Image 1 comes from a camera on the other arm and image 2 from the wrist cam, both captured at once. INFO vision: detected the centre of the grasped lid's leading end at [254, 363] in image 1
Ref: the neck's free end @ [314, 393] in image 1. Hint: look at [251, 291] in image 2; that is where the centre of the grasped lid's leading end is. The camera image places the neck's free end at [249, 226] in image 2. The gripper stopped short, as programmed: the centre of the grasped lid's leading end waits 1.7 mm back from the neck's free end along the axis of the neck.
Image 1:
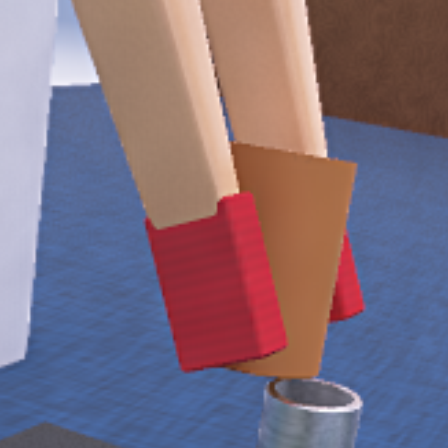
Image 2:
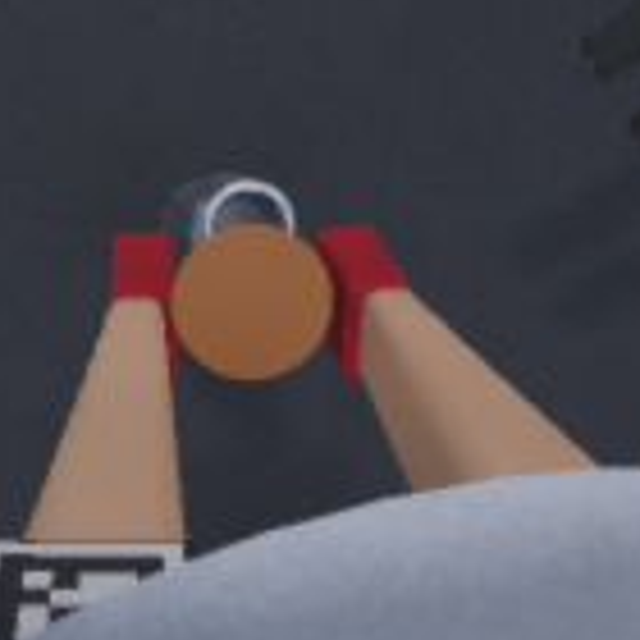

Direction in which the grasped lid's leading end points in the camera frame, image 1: [-0.17, 0.97, 0.17]
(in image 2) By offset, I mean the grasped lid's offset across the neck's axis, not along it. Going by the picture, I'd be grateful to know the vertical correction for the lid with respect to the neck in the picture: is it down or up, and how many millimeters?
Up, 10 mm
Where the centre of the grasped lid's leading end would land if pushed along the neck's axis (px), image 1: [252, 374]
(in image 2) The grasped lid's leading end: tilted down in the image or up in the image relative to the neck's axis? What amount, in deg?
Up, 2 degrees
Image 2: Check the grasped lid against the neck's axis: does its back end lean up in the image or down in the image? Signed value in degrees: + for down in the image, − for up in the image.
2
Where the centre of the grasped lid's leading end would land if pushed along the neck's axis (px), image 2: [250, 291]
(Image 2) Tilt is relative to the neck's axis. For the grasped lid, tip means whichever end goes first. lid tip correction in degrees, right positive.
-7
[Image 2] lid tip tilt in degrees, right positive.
7
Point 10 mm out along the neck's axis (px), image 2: [257, 222]
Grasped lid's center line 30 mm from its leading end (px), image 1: [290, 156]
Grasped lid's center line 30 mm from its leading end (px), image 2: [252, 301]
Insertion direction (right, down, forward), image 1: [-0.14, 0.94, 0.30]
